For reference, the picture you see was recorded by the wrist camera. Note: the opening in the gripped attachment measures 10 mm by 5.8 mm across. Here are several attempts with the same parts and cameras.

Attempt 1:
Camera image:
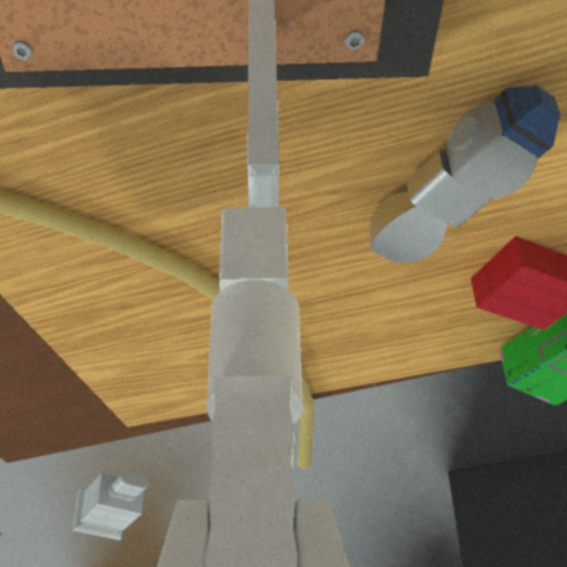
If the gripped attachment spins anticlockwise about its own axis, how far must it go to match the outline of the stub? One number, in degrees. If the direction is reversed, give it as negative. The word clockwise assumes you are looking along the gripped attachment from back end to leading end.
-1
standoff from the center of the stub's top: 9.6 mm

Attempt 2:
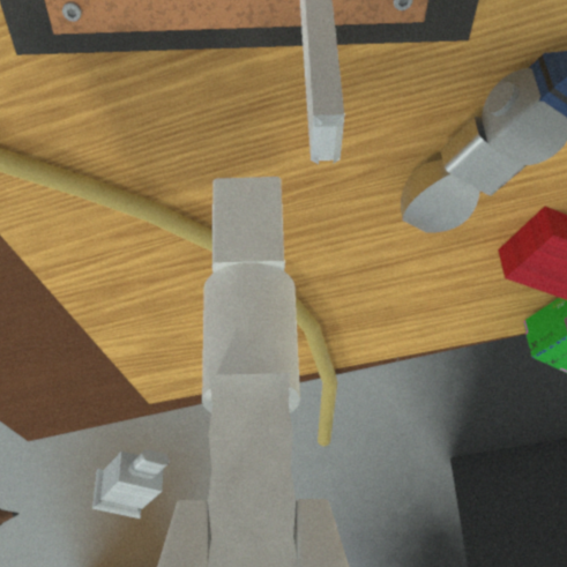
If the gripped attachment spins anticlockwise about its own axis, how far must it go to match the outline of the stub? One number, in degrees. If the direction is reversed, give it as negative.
0
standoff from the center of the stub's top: 18.1 mm

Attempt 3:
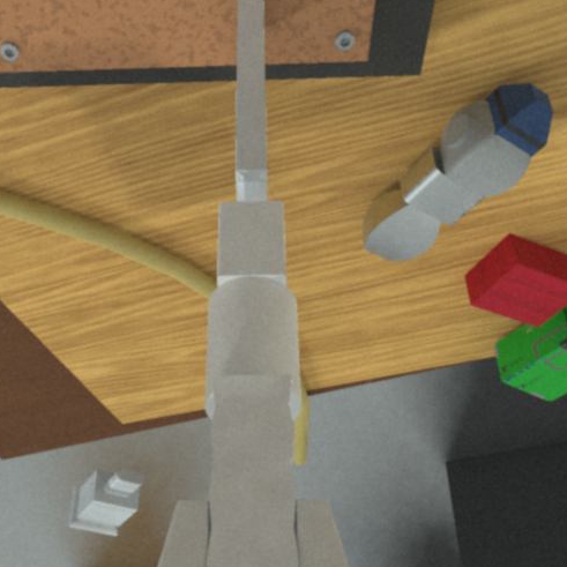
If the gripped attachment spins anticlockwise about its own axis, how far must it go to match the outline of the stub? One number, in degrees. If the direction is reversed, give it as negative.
0
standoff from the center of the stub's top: 8.2 mm
